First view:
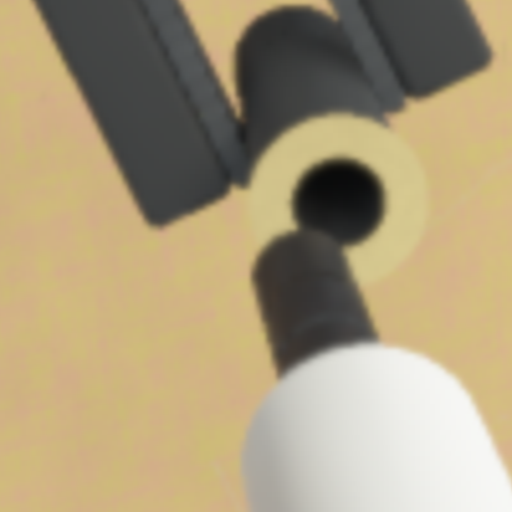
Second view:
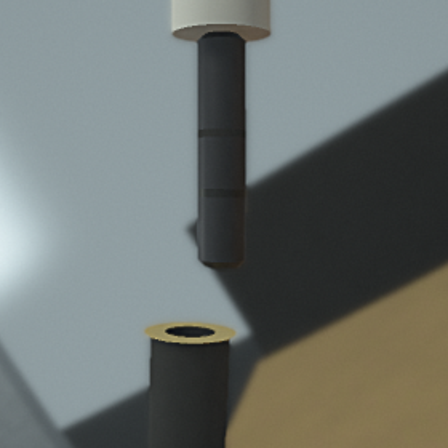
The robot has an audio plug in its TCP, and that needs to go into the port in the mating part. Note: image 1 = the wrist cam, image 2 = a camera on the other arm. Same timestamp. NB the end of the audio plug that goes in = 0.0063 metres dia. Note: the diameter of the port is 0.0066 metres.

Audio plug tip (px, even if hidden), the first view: [299, 270]
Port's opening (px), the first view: [338, 203]
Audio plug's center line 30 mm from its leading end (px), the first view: [363, 460]
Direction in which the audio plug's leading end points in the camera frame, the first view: [-0.13, -0.26, 0.96]
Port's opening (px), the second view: [190, 331]
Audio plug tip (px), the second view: [221, 267]
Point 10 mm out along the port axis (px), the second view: [192, 255]
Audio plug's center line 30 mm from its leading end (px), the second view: [221, 34]
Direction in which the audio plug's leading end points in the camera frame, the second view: [0.00, 0.99, 0.12]
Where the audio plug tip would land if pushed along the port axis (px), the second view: [219, 331]
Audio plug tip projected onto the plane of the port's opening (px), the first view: [290, 232]
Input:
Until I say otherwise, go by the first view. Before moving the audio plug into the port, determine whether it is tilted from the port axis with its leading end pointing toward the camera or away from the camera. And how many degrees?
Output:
Toward, 2.3 degrees
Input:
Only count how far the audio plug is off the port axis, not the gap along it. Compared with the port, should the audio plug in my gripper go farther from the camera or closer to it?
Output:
It should go closer to the camera.
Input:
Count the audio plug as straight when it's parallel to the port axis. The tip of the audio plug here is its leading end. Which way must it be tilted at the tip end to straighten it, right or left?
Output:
right
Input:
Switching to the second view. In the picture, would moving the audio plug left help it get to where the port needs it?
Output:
Yes
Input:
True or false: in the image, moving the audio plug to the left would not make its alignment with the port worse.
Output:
True
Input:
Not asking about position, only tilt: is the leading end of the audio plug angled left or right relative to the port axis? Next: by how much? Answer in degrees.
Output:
Right, 1.3 degrees
